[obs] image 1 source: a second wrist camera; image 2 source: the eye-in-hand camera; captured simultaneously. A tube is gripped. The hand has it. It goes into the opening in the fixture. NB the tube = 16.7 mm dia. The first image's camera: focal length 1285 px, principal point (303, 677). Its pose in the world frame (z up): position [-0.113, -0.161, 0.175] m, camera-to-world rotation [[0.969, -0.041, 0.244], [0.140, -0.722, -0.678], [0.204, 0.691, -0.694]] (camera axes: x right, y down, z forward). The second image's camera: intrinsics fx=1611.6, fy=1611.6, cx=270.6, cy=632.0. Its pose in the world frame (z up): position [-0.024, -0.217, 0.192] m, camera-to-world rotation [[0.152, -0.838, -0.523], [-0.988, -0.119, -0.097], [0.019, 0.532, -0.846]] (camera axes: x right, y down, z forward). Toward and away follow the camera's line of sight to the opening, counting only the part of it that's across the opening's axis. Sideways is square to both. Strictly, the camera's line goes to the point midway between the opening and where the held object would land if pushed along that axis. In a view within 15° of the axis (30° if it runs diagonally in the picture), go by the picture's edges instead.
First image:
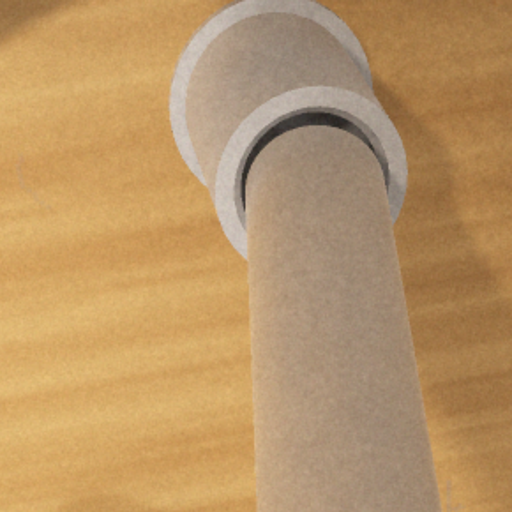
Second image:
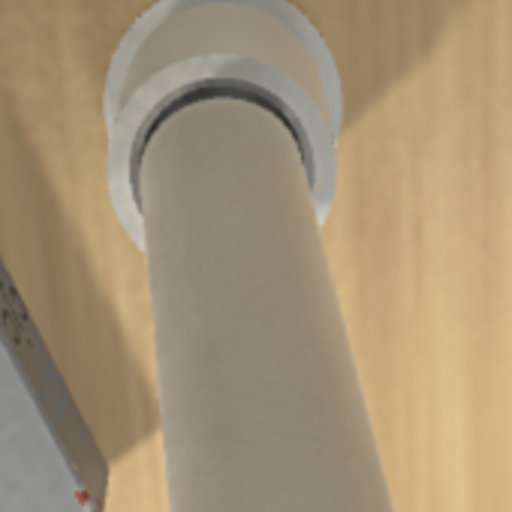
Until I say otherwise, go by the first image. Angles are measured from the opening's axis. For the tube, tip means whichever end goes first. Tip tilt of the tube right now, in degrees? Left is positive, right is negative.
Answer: -10°

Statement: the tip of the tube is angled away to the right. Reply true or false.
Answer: true
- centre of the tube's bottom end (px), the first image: (315, 193)
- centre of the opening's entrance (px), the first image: (312, 187)
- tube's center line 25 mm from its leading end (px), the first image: (327, 314)
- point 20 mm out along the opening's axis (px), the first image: (350, 265)
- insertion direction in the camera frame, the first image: [-0.20, -0.69, 0.69]
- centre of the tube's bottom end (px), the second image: (221, 177)
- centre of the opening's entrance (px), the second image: (221, 173)
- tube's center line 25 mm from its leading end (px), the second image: (243, 300)
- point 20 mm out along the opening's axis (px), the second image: (220, 236)
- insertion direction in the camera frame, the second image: [-0.02, -0.53, 0.85]
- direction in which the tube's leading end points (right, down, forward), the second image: [-0.10, -0.66, 0.75]
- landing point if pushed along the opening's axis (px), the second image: (221, 173)
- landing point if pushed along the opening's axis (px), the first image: (312, 187)
